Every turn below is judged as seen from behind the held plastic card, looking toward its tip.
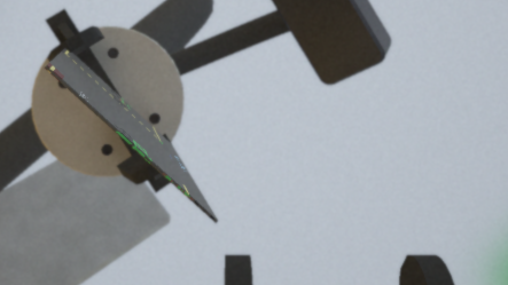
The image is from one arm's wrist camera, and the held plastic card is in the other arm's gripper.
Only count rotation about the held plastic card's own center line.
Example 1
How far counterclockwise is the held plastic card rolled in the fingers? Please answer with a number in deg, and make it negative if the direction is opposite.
-14
